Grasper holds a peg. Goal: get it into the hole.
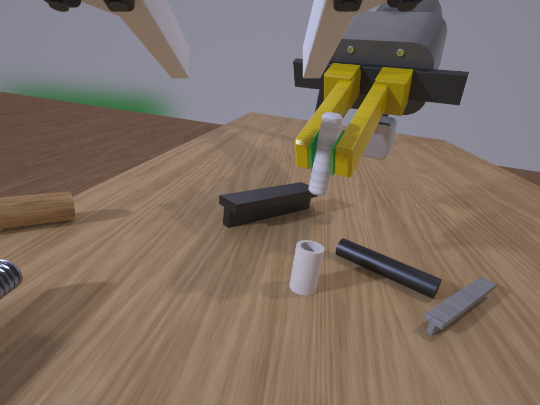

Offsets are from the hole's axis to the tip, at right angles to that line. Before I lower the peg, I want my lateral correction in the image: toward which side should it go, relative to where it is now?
The right.

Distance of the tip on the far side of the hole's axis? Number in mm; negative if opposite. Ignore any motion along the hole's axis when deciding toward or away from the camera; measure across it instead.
15.7

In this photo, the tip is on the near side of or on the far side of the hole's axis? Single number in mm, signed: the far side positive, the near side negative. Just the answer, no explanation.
15.7

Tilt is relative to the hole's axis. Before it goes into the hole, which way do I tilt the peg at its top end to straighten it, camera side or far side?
Far side

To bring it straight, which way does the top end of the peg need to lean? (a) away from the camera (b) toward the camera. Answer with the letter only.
a
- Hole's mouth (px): [310, 246]
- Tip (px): [317, 192]
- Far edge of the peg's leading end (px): [317, 189]
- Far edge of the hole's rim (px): [311, 242]
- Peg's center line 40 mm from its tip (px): [330, 125]
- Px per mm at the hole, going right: 1.7
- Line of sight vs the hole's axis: 64°
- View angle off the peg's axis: 67°
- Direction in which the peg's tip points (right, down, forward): [-0.12, 0.89, 0.45]
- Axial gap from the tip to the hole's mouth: 28.1 mm
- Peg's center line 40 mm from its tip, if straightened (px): [329, 124]
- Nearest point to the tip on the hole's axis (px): [319, 201]
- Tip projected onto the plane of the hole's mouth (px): [309, 235]
